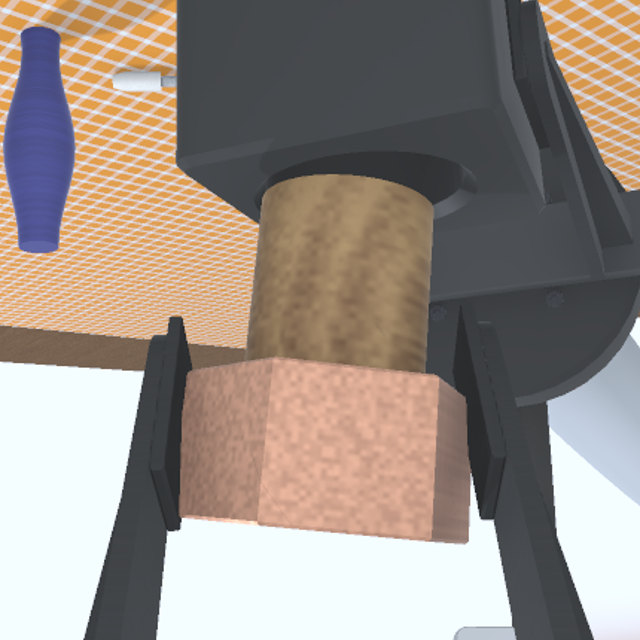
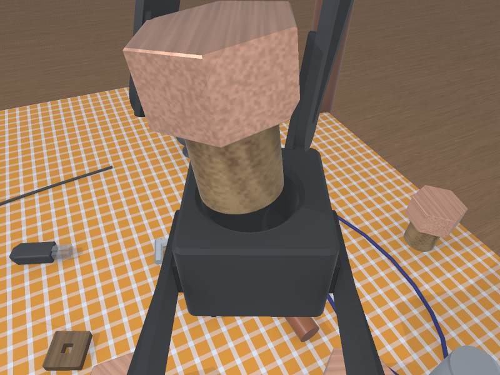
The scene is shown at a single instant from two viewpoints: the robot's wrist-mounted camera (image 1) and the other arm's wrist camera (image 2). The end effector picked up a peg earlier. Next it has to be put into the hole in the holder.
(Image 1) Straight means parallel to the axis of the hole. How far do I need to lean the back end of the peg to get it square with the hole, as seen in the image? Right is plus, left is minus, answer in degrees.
7°
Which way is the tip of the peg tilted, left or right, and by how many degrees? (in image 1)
Right, 7 degrees
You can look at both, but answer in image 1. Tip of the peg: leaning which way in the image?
Right
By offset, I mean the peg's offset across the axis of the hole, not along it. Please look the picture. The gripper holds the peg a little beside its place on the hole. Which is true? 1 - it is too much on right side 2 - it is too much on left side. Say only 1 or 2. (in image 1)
2
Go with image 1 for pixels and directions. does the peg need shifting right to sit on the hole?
yes
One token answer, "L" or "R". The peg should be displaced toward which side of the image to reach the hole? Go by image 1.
R
